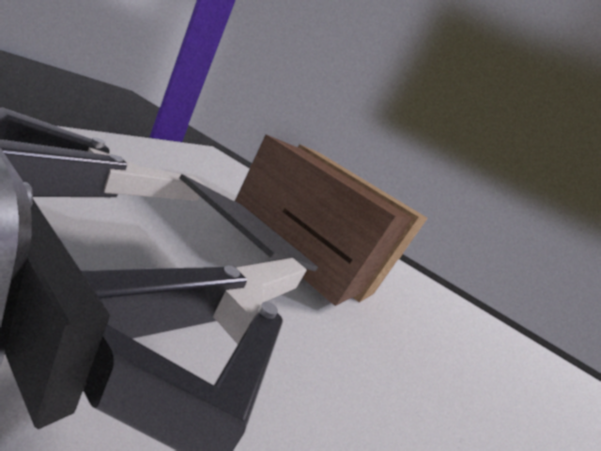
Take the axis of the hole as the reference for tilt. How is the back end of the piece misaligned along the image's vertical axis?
Tilted up
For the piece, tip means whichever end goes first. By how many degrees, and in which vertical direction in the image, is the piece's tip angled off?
12.7° down
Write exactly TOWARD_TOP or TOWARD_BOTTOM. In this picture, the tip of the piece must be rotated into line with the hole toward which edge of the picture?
TOWARD_TOP
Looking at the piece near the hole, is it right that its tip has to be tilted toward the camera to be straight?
Yes
